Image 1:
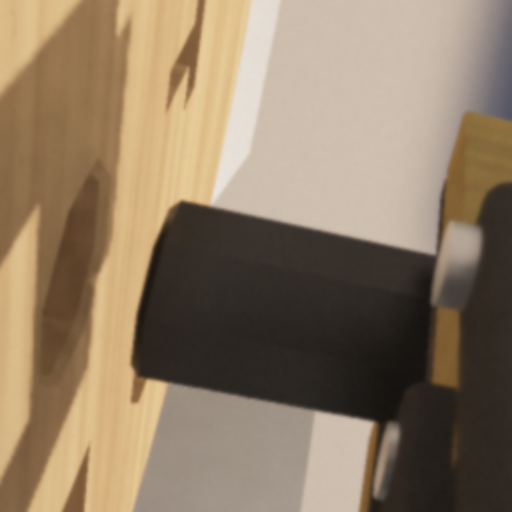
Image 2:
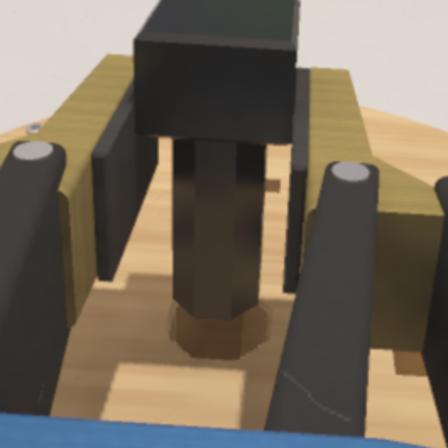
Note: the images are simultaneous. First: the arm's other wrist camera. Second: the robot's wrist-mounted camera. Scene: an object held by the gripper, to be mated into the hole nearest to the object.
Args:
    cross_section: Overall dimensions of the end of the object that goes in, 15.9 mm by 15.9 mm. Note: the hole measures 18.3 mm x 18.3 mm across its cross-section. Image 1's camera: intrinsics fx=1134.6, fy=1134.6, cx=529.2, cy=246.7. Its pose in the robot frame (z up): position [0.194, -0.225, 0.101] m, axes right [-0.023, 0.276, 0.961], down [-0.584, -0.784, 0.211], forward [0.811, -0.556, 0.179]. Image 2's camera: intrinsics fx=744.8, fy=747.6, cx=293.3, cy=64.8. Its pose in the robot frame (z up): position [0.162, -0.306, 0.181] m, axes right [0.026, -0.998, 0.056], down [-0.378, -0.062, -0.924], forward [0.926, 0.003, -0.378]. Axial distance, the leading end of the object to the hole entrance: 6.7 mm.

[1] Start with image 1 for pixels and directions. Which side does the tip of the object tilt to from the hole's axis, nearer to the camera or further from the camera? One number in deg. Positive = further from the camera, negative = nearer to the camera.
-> 0

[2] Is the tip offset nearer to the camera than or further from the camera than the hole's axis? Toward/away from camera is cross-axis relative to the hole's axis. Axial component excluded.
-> Nearer

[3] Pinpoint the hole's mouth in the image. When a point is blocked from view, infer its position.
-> (77, 274)

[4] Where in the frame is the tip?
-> (153, 288)

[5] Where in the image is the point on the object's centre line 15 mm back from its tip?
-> (319, 322)

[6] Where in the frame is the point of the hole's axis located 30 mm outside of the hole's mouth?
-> (407, 341)

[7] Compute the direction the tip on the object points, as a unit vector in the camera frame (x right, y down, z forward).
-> [-0.96, -0.21, -0.18]

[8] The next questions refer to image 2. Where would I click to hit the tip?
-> (217, 293)

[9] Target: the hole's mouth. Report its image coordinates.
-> (219, 320)

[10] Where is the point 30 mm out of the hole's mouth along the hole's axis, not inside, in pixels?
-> (222, 185)

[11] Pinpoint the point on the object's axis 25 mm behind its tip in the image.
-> (220, 177)

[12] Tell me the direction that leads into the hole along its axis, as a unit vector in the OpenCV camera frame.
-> [-0.06, 0.92, 0.38]

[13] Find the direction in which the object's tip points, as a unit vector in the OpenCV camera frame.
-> [-0.06, 0.92, 0.38]

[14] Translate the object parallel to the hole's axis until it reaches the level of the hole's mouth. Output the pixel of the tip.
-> (216, 321)

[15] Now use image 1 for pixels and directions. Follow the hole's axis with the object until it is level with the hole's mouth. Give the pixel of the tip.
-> (76, 273)
